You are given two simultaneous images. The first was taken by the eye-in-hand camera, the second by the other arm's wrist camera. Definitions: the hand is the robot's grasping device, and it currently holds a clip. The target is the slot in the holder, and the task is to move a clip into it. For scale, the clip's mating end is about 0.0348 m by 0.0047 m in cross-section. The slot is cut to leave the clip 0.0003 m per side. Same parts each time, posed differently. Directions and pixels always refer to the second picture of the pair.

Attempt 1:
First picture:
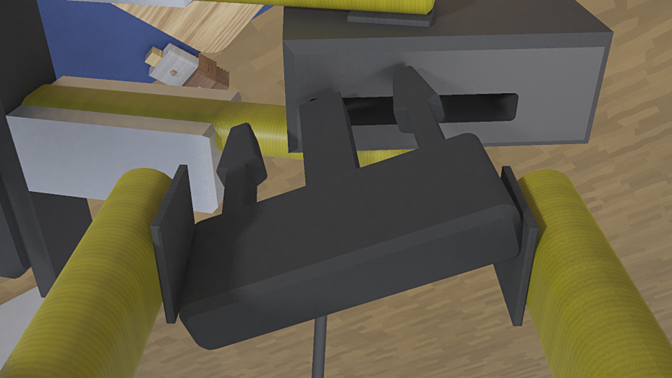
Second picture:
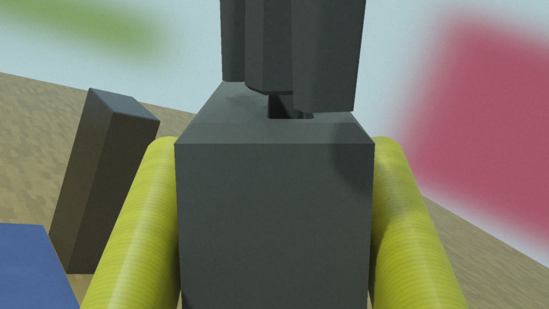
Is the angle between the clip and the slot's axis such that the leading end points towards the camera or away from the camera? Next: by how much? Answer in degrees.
towards, 2°
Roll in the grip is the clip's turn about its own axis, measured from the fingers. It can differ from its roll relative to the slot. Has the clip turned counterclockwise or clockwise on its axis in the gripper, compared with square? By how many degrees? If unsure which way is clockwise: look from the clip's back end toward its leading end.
counterclockwise, 19°
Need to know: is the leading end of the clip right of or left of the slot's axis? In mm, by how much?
left, 2 mm
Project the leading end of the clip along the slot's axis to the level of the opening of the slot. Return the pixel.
[273, 115]
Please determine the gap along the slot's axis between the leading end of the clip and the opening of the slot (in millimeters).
3 mm

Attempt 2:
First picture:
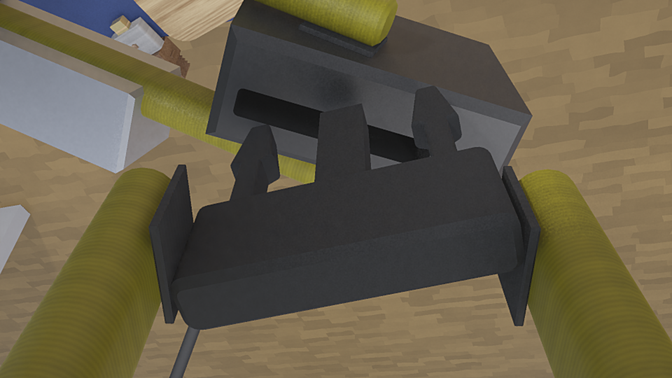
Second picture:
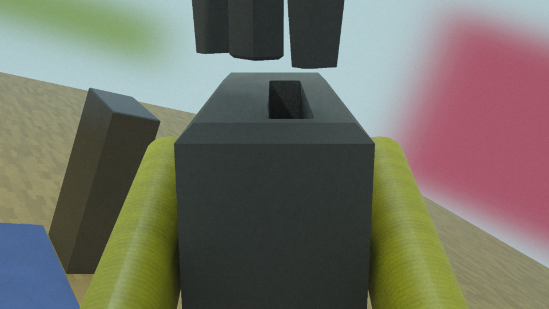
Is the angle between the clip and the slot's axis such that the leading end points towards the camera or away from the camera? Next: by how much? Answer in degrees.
0°
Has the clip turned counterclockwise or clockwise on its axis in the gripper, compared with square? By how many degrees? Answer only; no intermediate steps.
counterclockwise, 14°
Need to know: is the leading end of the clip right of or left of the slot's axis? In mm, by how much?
left, 4 mm
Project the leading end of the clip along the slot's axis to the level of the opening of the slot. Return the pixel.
[256, 94]
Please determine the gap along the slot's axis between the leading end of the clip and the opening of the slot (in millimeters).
5 mm

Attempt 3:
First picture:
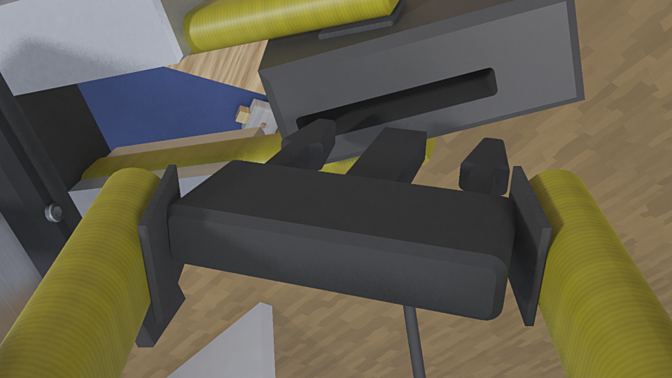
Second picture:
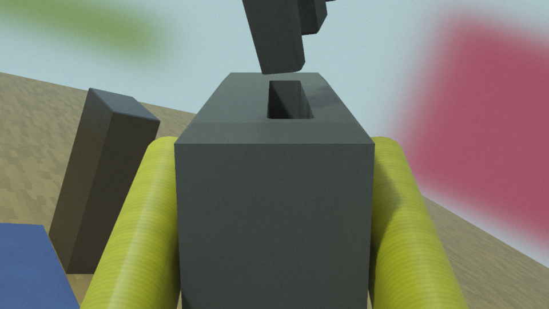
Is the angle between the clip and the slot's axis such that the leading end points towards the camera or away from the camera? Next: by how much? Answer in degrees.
away, 15°
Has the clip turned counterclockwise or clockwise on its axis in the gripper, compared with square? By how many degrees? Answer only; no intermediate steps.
clockwise, 1°
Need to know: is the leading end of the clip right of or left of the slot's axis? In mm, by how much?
right, 3 mm
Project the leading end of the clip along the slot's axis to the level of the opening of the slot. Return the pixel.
[306, 94]
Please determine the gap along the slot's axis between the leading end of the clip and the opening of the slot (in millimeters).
9 mm

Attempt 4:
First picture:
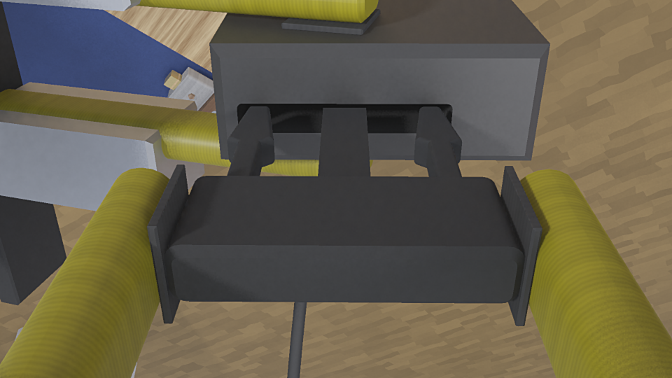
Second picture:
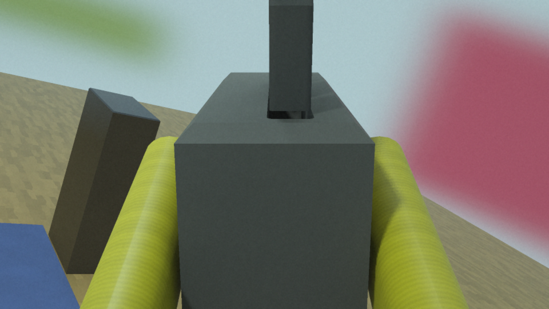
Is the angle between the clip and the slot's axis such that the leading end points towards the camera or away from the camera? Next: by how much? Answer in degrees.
0°
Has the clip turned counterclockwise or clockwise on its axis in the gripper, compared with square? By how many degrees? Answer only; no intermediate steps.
0°
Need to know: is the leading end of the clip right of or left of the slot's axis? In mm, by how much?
0 mm
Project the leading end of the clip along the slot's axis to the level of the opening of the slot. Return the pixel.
[287, 95]
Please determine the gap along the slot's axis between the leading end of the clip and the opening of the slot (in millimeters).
1 mm

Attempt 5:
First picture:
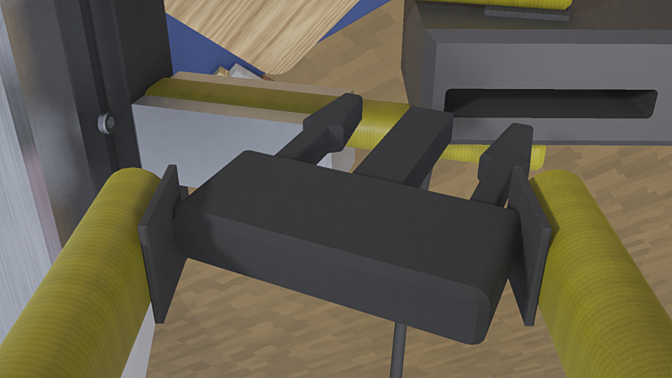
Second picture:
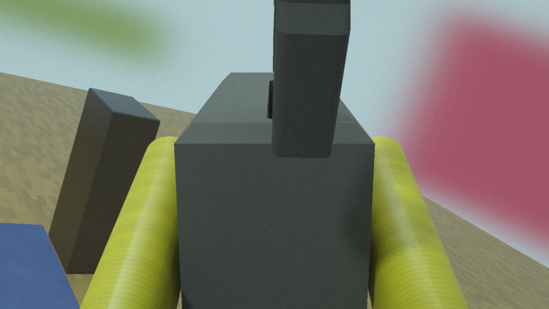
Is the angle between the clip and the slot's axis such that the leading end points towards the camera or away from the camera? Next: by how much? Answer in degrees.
away, 24°
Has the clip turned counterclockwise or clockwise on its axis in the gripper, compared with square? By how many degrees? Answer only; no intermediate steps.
0°
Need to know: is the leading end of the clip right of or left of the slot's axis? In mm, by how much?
right, 1 mm
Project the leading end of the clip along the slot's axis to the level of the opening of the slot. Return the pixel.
[295, 124]
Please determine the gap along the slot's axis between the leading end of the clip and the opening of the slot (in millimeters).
7 mm

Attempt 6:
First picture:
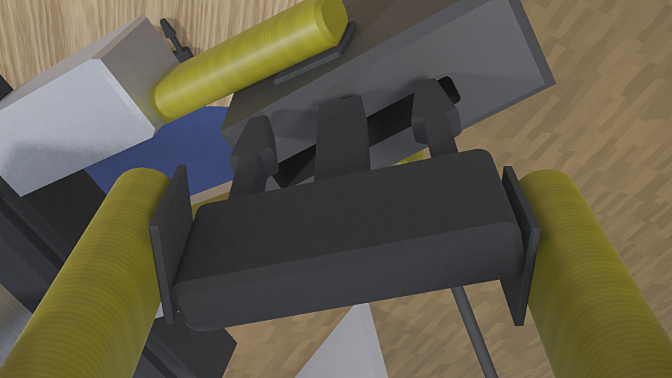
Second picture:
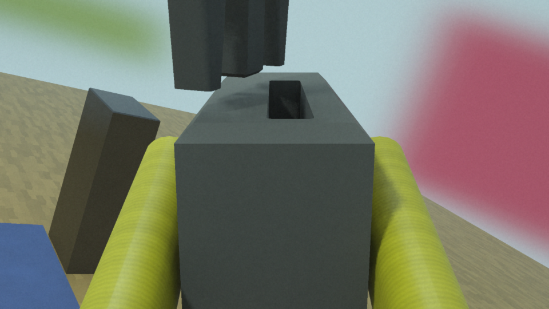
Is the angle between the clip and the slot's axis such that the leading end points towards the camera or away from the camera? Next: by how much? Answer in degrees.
away, 1°
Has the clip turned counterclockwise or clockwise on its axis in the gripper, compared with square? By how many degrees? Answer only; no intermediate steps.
counterclockwise, 13°
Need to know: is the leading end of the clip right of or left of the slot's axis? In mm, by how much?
left, 7 mm
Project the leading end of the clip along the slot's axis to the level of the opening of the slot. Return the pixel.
[239, 95]
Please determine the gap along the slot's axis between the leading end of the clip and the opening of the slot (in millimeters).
3 mm
